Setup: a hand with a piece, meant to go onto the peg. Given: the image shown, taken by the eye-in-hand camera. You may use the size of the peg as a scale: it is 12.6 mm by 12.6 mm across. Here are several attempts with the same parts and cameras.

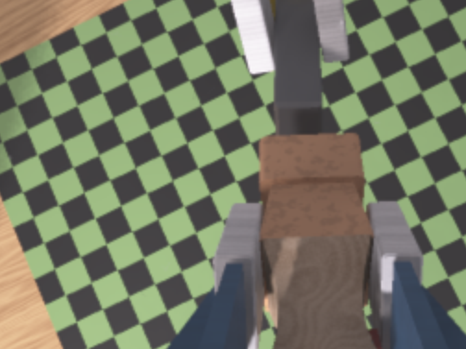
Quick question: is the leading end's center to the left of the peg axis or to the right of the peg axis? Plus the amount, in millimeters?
2.5 mm right
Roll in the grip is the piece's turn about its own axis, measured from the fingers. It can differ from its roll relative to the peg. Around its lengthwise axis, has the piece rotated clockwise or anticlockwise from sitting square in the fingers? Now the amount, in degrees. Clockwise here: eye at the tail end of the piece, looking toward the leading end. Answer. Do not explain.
0°
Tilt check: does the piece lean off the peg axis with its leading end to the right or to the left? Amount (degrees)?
1° left
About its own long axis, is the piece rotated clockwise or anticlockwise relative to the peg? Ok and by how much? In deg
0°
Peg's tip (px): (298, 122)
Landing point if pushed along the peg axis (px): (308, 132)
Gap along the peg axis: 13.3 mm

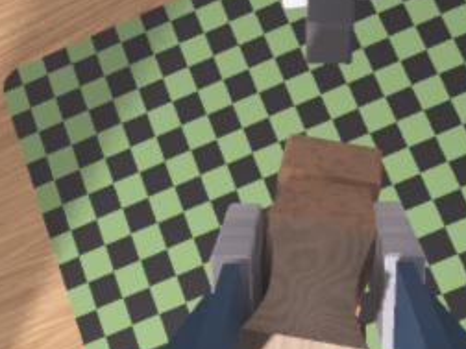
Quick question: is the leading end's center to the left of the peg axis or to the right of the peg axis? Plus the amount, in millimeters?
0.9 mm right
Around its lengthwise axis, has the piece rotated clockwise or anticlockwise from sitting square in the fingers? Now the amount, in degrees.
8° clockwise
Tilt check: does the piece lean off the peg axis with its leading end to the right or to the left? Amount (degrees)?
4° right
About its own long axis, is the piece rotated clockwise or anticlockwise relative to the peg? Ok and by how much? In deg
7° clockwise
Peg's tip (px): (329, 46)
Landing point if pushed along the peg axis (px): (330, 102)
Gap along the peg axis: 31.0 mm

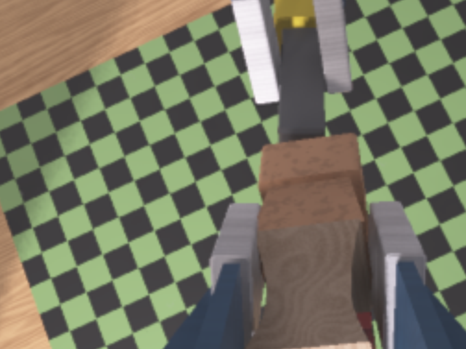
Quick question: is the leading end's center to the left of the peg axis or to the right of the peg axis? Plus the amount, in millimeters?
3.7 mm right
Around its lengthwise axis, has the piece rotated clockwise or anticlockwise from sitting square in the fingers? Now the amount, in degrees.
9° anticlockwise
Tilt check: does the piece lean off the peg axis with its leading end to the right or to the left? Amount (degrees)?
1° right
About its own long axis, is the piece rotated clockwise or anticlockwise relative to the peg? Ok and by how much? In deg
9° anticlockwise
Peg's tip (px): (301, 148)
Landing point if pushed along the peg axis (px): (315, 148)
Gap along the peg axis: 10.8 mm

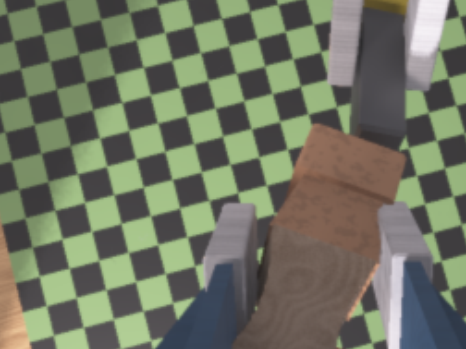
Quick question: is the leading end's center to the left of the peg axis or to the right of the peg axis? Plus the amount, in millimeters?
6.9 mm left
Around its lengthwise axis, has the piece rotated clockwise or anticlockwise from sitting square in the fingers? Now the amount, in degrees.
12° clockwise
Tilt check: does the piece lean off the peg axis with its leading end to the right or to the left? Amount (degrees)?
12° right
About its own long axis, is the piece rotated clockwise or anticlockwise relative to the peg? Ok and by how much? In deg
1° clockwise
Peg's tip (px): (376, 147)
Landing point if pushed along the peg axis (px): (349, 145)
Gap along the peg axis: 8.4 mm

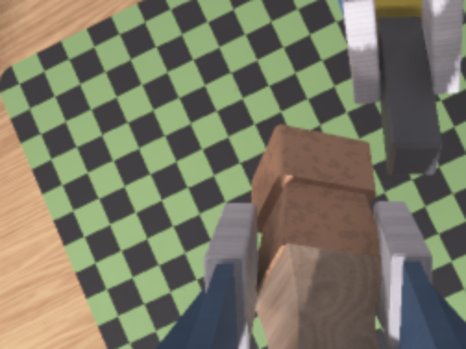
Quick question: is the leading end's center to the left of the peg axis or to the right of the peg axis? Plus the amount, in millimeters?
26.3 mm left
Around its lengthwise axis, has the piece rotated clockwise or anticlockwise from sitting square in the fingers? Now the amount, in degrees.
19° clockwise
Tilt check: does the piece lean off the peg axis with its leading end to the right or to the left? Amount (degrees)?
2° left
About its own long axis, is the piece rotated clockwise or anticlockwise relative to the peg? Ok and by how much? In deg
19° clockwise
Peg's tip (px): (414, 162)
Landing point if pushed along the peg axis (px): (308, 158)
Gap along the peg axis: 1.6 mm

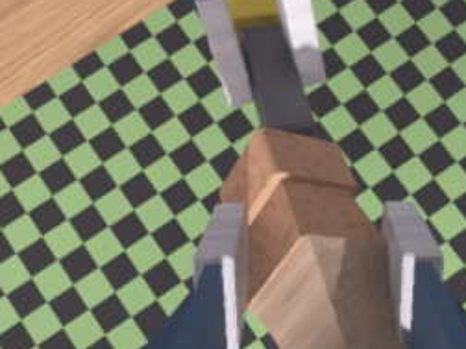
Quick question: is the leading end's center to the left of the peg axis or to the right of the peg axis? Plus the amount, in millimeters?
5.2 mm left
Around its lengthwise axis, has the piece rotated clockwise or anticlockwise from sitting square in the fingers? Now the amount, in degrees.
31° clockwise
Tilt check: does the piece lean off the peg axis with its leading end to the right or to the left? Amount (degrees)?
3° left
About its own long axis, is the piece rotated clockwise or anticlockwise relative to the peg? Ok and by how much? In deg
31° clockwise
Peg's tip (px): (293, 145)
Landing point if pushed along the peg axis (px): (272, 148)
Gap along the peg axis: 8.1 mm
